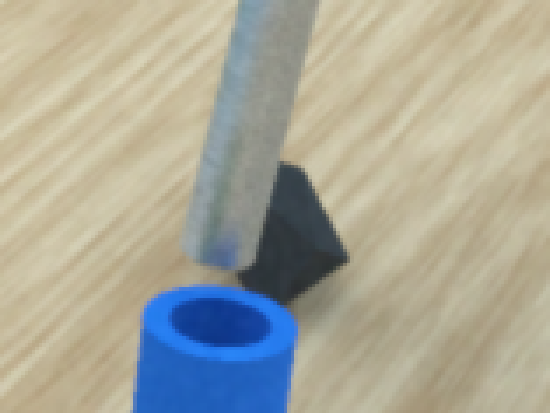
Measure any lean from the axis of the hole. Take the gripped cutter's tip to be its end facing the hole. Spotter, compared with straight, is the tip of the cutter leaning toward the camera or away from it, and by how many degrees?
Toward the camera, 5°
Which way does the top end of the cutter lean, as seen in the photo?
Right
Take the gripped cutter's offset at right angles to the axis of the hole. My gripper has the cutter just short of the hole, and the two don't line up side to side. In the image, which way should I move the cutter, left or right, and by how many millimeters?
Right, 2 mm
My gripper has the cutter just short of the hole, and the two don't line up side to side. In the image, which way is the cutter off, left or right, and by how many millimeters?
Left, 2 mm
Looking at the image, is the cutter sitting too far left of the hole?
Yes
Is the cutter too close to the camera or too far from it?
Too far
